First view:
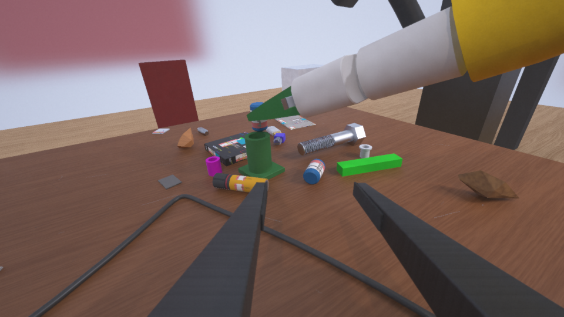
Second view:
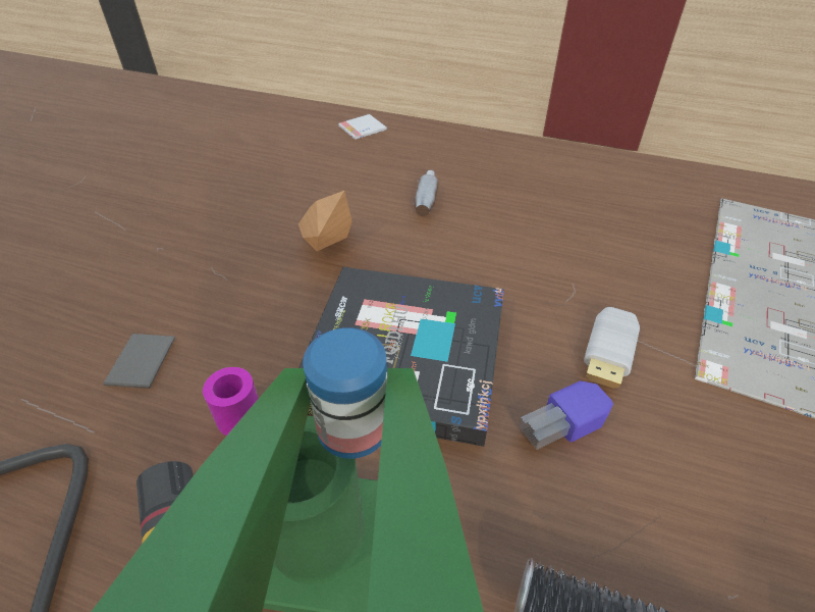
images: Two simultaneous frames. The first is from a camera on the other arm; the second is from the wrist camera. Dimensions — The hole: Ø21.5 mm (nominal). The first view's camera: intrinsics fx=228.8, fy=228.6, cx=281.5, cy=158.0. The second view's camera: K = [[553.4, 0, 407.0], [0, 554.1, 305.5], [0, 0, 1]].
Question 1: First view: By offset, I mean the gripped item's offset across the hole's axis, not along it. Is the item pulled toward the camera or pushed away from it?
pushed

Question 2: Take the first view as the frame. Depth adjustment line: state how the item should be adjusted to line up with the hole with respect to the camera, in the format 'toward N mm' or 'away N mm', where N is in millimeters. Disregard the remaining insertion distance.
toward 17.1 mm

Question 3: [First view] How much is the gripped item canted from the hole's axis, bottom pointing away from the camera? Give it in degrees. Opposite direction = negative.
0
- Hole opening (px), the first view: (257, 135)
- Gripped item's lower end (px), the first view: (260, 129)
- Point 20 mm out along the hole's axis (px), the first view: (255, 120)
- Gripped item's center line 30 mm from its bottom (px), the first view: (257, 106)
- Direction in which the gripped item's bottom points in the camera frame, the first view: [0.05, 0.89, 0.45]
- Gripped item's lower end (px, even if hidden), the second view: (353, 430)
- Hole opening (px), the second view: (297, 463)
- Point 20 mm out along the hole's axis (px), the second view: (286, 423)
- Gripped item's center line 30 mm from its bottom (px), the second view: (345, 363)
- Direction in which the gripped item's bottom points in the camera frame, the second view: [0.00, 0.71, 0.71]
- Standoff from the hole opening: 1.8 mm
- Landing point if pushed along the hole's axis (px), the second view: (354, 433)
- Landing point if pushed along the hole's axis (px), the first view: (260, 130)
